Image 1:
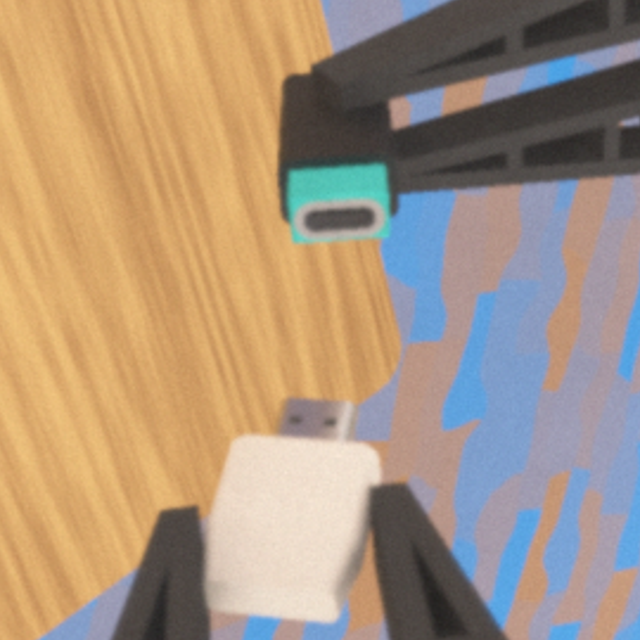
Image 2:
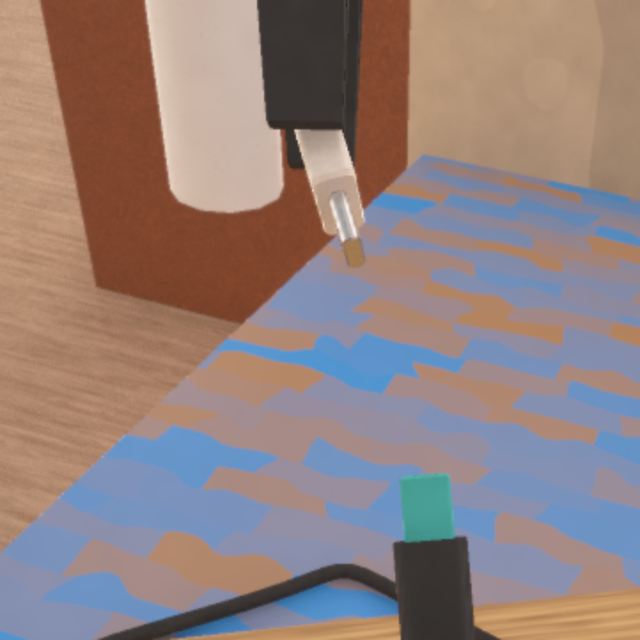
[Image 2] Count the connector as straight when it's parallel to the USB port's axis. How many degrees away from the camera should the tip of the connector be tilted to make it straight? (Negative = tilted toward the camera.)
12°
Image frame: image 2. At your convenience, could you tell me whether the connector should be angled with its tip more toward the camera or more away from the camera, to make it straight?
Away
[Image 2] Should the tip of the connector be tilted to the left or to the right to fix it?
The tip should be tilted to the left.
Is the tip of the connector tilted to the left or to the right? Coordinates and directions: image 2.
The tip is tilted to the right.
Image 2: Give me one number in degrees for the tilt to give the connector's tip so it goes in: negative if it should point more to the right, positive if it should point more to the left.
+12°
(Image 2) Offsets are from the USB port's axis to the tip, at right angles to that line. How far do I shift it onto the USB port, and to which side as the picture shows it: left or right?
6 mm to the right
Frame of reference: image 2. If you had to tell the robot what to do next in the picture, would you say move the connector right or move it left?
I'd say move it right.
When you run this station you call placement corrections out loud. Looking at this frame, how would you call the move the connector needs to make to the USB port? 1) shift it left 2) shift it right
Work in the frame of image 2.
2
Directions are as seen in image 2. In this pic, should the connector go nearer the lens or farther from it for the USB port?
Nearer
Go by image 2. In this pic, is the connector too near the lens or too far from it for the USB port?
Too far
